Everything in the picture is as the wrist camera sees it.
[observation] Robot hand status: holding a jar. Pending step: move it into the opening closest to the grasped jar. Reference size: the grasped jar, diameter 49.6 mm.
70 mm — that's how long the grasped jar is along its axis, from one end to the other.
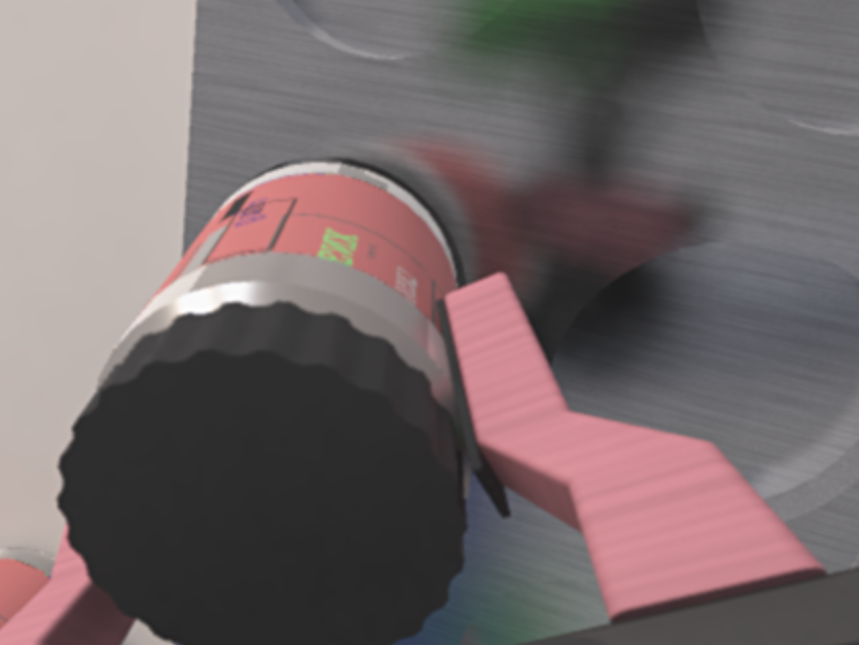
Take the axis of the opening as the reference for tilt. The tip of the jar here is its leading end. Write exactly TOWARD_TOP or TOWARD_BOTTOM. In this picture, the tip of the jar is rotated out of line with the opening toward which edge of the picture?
TOWARD_TOP
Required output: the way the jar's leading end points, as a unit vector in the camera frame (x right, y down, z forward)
[0.14, -0.53, 0.83]
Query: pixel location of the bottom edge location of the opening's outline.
[325, 424]
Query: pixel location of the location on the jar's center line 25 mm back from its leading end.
[306, 353]
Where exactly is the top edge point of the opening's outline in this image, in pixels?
[330, 156]
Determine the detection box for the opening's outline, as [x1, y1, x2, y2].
[203, 156, 467, 425]
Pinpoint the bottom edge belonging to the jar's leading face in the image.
[322, 395]
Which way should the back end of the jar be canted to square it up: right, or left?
It should be canted left.
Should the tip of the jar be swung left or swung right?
It should be swung right.
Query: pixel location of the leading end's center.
[323, 293]
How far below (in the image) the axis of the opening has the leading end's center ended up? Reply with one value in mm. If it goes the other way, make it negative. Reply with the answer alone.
-4
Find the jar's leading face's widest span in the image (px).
239
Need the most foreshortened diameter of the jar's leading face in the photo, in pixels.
222
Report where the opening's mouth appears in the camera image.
[327, 301]
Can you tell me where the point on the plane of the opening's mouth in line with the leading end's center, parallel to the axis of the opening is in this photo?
[334, 283]
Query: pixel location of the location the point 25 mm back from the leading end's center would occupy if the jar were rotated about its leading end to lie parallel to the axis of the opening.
[275, 336]
